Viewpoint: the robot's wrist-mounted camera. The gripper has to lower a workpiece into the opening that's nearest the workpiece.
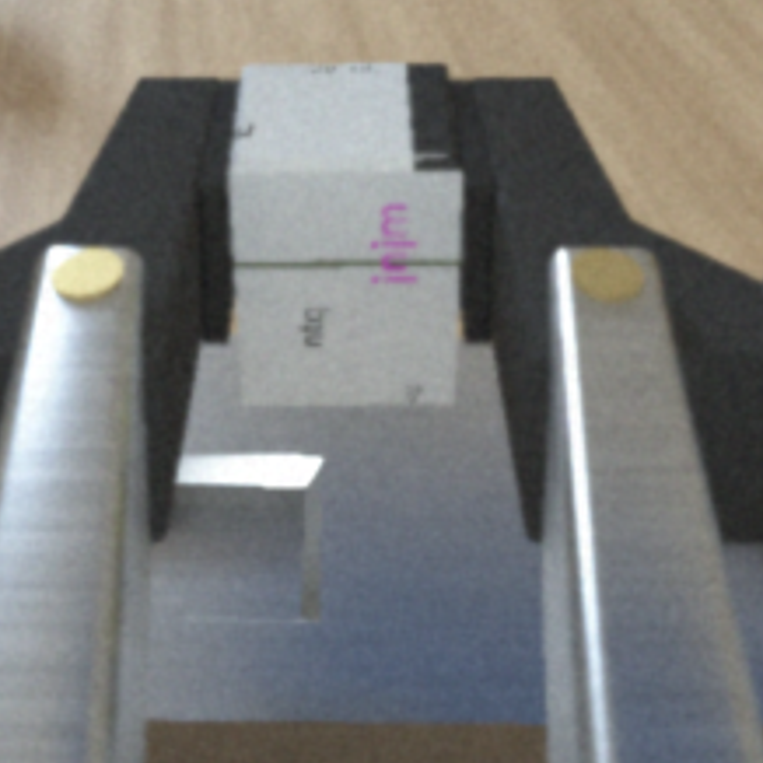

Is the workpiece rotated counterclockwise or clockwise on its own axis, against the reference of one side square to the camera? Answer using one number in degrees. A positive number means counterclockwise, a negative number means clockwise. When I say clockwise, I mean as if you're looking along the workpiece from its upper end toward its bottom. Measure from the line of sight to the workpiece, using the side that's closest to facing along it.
-0.4

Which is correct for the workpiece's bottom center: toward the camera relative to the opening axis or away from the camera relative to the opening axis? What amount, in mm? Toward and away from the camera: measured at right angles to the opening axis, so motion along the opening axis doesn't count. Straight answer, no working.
toward, 4.3 mm

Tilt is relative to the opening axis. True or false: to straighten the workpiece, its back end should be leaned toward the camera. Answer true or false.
false

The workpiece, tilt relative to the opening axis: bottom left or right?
right
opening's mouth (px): [205, 532]
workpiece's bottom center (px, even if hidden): [348, 346]
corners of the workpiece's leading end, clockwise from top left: [261, 294], [434, 293], [444, 403], [252, 404]
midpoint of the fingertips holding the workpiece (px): [346, 146]
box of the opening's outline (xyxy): [90, 468, 305, 604]
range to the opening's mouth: 14.0 cm
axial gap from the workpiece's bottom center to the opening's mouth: 25.1 mm
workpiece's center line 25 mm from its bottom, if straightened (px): [354, 99]
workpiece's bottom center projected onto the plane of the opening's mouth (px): [343, 567]
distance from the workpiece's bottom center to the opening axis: 14.2 mm
